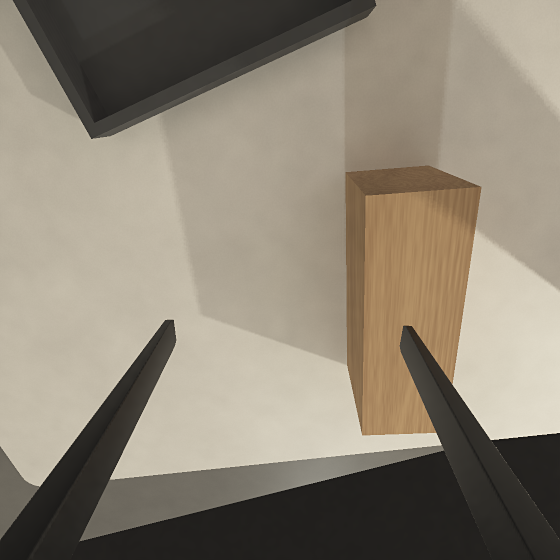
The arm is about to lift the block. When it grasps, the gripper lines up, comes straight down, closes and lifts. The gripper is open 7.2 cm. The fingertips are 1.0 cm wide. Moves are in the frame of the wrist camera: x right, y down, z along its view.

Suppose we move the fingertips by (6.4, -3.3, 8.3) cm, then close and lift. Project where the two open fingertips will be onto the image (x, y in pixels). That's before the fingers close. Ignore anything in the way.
(335, 248) and (467, 251)

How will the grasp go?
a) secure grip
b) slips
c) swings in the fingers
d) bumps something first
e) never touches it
a

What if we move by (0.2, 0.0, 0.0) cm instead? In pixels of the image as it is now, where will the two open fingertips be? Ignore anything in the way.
(180, 330) and (407, 336)

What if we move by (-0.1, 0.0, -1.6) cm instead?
(154, 338) and (417, 345)
